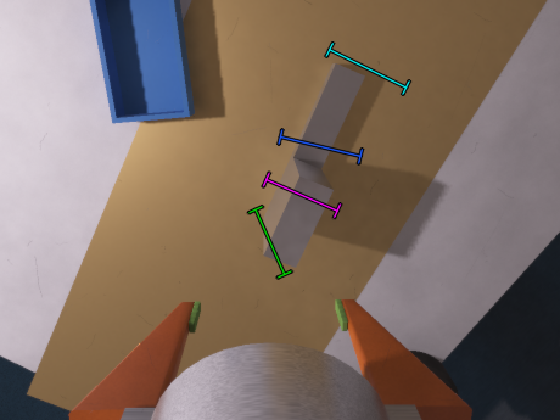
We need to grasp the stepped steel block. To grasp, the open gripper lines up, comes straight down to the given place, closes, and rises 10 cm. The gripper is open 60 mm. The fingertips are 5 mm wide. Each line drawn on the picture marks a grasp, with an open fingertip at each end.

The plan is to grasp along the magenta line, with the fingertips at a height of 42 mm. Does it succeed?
Yes.
